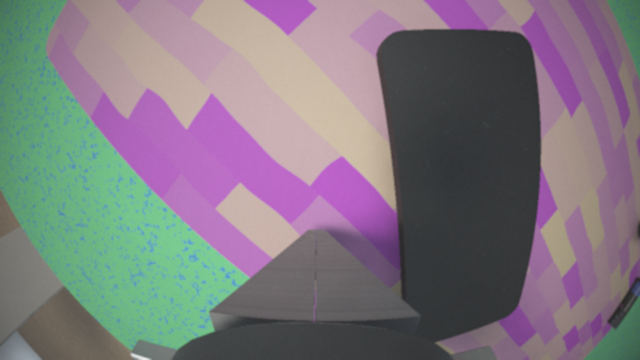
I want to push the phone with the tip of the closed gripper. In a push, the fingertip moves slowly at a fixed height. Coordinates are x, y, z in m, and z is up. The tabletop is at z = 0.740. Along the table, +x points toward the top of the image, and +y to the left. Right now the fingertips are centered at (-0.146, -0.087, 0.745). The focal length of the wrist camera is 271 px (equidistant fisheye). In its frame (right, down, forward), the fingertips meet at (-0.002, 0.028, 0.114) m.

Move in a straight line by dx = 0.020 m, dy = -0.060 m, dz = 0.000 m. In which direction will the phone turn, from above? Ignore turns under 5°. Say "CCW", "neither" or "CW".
CW

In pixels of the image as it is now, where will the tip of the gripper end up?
(452, 200)

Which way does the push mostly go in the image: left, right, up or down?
right

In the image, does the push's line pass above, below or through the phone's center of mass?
Above it
